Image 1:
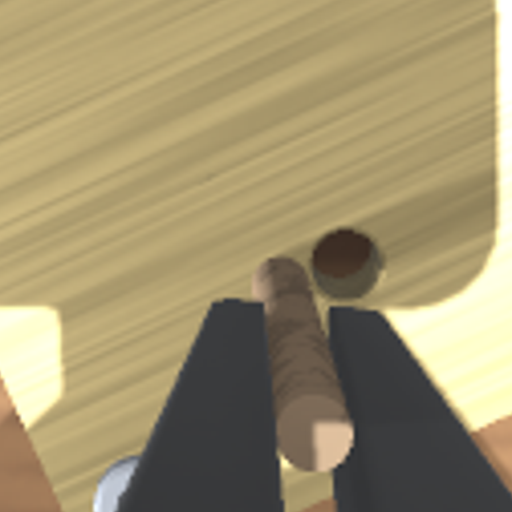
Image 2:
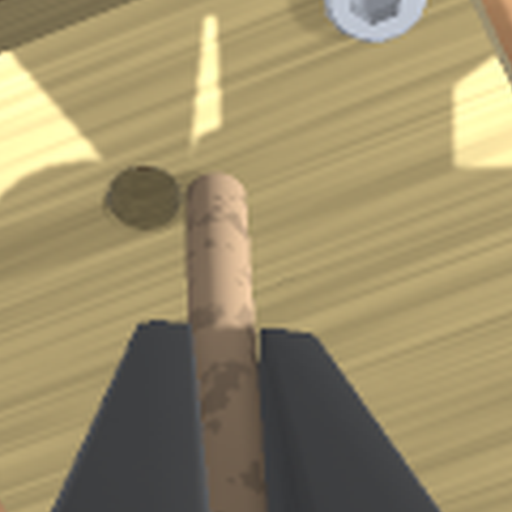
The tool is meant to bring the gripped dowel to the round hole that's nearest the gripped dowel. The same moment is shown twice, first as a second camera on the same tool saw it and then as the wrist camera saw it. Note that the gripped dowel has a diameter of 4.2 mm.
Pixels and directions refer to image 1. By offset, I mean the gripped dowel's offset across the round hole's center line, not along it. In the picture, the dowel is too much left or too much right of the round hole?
Too much left
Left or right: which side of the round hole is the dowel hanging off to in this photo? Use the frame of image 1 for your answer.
left
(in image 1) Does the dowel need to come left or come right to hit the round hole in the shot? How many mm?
Right, 4.9 mm
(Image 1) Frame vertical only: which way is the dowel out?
Toward the bottom
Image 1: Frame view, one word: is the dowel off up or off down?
down
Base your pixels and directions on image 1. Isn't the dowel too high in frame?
No
